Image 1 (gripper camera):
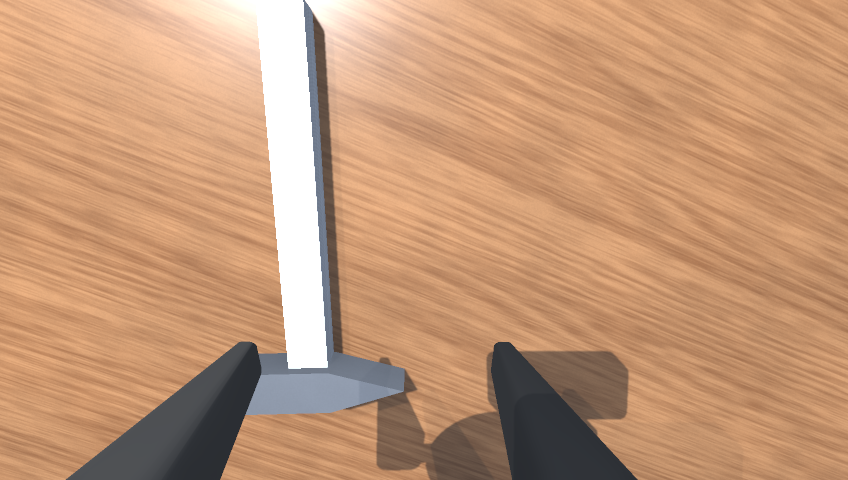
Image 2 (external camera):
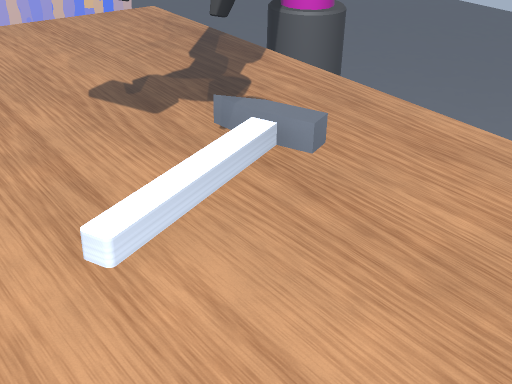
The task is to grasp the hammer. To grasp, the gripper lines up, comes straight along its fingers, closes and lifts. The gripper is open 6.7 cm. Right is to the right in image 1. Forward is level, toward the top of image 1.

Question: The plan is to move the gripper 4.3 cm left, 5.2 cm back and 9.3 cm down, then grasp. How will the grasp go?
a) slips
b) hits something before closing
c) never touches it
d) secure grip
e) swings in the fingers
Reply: b

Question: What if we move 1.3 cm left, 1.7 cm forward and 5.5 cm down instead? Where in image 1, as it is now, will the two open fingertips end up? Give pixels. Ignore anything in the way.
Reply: (272, 254) and (436, 255)
